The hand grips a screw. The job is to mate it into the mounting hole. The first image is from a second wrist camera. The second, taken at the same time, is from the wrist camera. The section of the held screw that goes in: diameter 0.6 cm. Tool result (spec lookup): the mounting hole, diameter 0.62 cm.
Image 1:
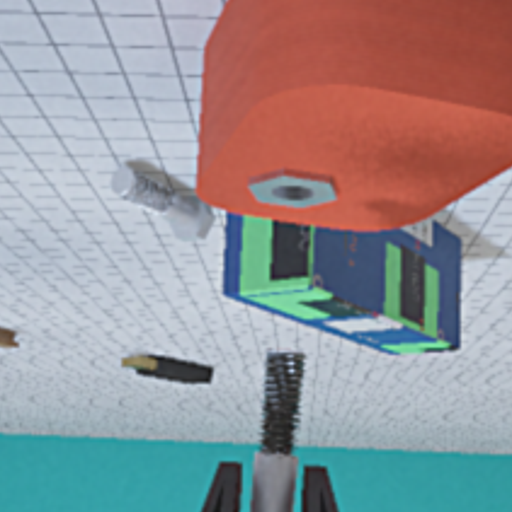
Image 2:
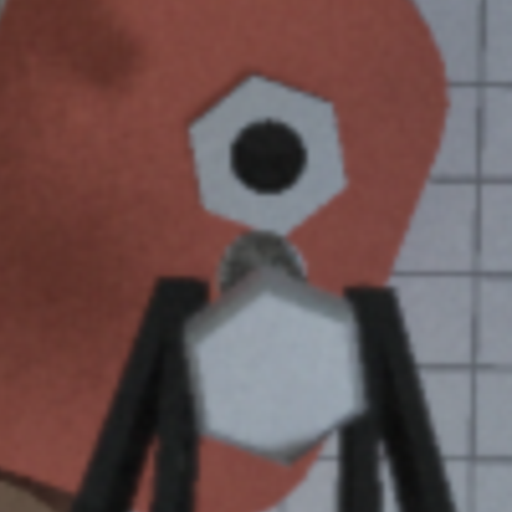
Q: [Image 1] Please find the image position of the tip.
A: [286, 351]
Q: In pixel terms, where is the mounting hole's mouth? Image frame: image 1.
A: [293, 193]
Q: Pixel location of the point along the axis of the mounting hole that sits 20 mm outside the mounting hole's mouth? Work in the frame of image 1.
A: [287, 330]
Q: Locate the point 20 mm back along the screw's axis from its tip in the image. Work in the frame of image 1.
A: [272, 500]
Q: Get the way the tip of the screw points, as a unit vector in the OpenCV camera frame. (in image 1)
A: [0.09, -0.99, 0.10]
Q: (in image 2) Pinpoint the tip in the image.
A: [261, 271]
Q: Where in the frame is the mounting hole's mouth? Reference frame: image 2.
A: [268, 157]
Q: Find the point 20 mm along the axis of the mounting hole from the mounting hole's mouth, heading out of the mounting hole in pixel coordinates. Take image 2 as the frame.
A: [263, 208]
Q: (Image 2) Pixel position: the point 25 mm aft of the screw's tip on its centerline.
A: [274, 362]
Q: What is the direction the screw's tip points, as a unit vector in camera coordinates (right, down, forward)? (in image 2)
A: [-0.04, -0.12, 0.99]
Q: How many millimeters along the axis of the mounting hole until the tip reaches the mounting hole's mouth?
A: 23.6 mm
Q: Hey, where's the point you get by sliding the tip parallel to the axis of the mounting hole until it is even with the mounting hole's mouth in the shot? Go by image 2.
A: [266, 201]
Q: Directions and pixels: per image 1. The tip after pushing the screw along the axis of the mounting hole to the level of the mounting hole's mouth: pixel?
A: [293, 184]
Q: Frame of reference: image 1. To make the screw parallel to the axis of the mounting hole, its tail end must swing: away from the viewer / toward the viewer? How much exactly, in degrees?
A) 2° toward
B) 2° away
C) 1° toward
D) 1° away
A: A
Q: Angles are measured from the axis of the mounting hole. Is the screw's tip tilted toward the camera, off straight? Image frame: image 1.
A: Yes.
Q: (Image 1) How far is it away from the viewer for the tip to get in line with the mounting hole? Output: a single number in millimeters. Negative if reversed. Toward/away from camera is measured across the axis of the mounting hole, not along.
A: +3.6
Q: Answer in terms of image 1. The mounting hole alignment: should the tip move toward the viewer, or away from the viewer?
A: Away
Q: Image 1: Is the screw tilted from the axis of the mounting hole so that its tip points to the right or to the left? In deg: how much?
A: Right, 3°
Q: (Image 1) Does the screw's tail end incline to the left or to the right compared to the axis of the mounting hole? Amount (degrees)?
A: Left, 3°
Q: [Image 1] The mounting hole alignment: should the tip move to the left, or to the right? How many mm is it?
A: 0.0 mm
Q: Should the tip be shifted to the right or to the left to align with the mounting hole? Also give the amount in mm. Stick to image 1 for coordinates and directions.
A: 0.0 mm
